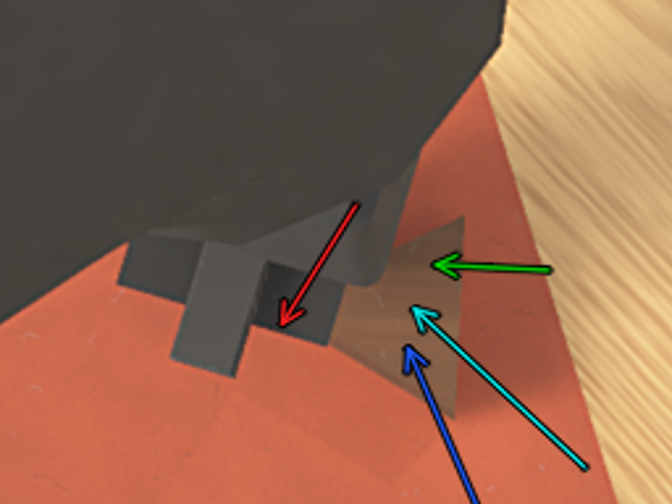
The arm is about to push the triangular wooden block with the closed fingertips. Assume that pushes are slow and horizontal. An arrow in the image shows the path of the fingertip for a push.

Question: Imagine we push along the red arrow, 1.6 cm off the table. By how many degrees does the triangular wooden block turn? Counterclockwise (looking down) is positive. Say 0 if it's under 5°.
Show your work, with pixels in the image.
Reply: The push goes from (356, 205) to (282, 323).
In the image, it goes mostly down.
The center of mass is at (400, 317).
The push's line passes left of the center of mass.
Pushing down, left of the center of mass, turns it counterclockwise.
Answer: 23
